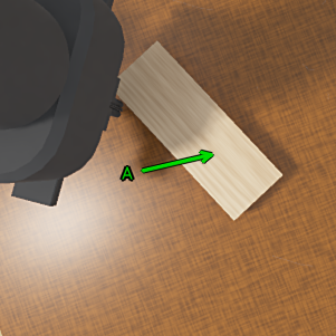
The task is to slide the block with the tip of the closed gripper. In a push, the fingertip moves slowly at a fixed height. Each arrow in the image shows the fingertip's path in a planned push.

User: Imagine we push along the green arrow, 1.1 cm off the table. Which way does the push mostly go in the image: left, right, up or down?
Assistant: right

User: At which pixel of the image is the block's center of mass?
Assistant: (198, 132)

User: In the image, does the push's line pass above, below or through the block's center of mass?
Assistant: Below it

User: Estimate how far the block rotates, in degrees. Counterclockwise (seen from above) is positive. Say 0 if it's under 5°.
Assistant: 23
